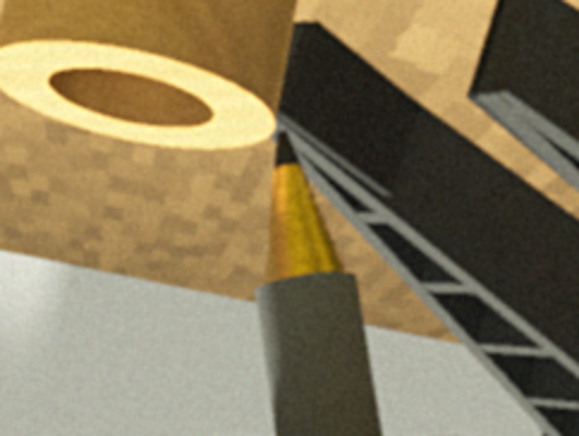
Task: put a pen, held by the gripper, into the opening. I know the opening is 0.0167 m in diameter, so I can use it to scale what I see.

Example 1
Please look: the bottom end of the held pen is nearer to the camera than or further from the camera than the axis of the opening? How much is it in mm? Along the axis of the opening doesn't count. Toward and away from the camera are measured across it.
3.0 mm nearer

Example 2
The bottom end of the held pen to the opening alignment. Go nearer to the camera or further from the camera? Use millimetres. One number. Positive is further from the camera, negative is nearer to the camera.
3.0

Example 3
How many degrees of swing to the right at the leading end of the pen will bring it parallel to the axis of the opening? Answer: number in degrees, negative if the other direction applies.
18.6

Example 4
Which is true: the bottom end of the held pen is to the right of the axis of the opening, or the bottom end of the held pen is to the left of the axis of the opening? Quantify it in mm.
14.9 mm right

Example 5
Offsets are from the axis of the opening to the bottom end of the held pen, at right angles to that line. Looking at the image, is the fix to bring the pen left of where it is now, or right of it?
The fix is to bring it left.

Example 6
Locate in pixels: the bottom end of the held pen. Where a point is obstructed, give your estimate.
(282, 132)

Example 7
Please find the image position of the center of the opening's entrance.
(131, 99)

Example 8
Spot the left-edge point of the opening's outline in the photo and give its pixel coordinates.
(47, 81)

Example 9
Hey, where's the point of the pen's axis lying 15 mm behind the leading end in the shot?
(305, 285)

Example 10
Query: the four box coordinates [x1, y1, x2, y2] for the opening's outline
[47, 66, 214, 128]

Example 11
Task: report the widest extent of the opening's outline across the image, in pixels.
171

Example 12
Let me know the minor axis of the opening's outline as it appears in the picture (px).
50

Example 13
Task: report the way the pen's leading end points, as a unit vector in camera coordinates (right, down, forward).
[-0.16, -0.93, 0.34]

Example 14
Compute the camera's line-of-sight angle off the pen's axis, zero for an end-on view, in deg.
73.1

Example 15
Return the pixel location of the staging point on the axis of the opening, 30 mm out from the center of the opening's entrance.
(60, 408)

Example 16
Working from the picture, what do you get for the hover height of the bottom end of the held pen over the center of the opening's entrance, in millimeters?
1.1

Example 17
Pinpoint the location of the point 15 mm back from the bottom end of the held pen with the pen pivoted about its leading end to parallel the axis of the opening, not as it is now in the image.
(253, 284)

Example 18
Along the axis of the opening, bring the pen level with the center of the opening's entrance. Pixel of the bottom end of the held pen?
(284, 121)

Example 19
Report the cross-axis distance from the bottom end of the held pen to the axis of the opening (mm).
15.2
